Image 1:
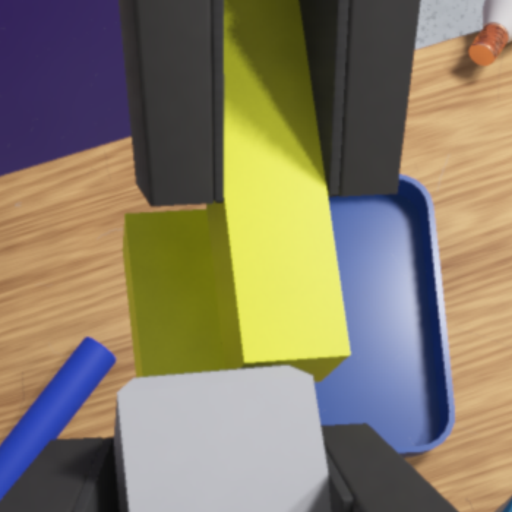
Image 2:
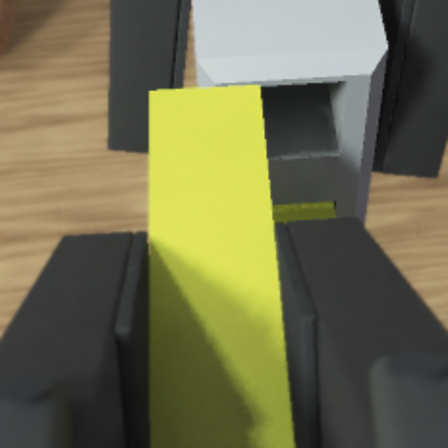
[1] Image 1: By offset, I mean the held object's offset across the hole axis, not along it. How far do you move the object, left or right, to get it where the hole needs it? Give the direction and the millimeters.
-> 12.0 mm left

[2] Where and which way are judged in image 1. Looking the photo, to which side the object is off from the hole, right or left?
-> Right

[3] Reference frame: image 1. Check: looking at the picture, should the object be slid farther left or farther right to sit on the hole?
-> Farther left

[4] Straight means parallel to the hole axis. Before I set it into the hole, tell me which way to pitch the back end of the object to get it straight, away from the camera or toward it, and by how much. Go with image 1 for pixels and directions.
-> Away from the camera by 2°
